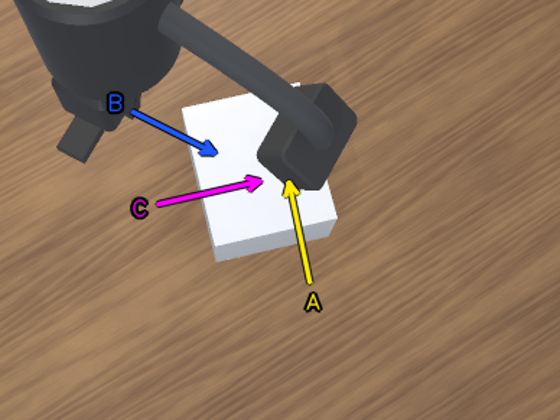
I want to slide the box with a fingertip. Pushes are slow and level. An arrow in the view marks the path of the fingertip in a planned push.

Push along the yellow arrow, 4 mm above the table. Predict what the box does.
It slides, and turns counterclockwise by about 35° (seen from above).

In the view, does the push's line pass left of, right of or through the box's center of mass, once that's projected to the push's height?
Right of it

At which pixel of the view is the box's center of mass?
(256, 174)

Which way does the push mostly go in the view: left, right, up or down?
up

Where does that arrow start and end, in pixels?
From (309, 282) to (289, 182)
